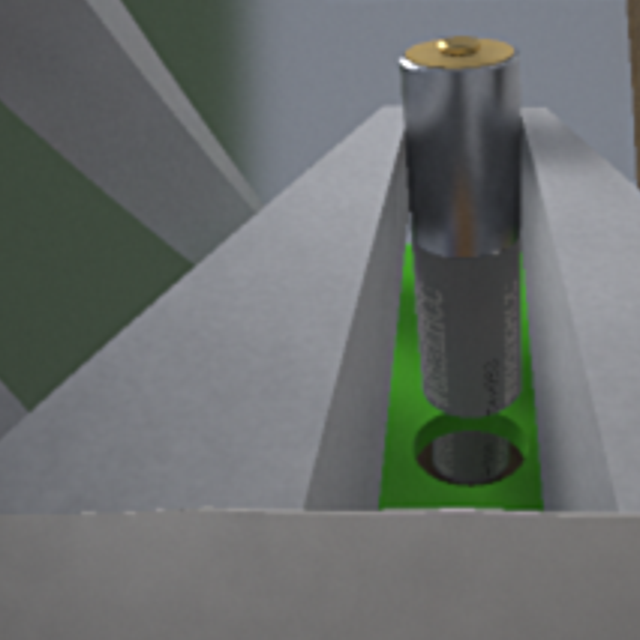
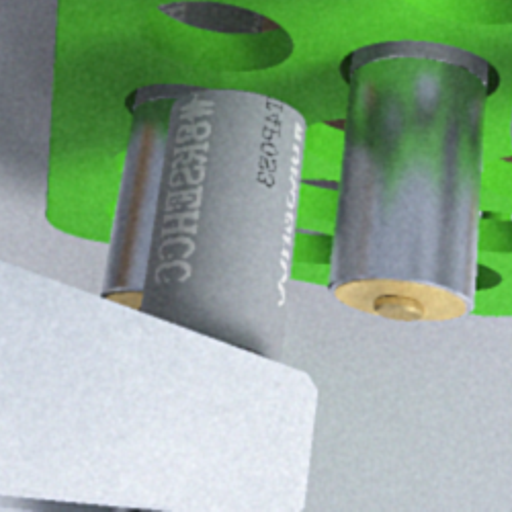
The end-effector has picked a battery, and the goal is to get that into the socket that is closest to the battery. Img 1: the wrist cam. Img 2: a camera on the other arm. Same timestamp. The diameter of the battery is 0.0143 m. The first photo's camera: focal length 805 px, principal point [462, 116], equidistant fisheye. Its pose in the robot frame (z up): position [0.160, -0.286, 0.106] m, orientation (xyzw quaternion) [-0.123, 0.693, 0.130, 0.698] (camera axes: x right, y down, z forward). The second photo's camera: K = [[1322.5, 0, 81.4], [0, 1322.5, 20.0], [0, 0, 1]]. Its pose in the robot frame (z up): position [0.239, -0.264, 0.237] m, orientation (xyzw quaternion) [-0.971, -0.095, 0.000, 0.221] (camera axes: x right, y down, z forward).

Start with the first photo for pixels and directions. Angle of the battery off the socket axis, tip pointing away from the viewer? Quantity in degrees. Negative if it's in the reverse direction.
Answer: -1
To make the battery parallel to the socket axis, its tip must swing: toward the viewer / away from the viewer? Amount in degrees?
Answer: away, 1°
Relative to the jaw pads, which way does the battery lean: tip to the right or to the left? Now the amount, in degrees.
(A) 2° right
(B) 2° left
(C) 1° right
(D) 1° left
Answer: A
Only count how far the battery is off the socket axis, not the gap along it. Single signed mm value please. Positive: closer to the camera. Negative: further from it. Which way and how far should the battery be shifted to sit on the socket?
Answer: 4
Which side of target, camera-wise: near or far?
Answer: Far.
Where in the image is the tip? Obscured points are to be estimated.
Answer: [472, 387]
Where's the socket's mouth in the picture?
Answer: [470, 445]
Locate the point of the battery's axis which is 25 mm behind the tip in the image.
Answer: [466, 238]
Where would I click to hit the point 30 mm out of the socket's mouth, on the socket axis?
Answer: [469, 276]
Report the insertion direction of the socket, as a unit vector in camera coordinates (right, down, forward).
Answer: [0.01, 0.94, 0.35]
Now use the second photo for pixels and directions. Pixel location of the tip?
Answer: [238, 115]
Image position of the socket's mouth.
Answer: [215, 37]
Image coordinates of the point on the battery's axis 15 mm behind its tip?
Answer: [220, 250]
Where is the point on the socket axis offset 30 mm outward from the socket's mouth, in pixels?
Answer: [173, 306]
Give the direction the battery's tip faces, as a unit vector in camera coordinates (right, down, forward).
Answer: [0.17, -0.88, 0.45]
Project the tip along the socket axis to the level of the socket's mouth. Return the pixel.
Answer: [248, 45]
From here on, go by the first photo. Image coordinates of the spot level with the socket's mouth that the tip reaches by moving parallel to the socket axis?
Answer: [472, 428]
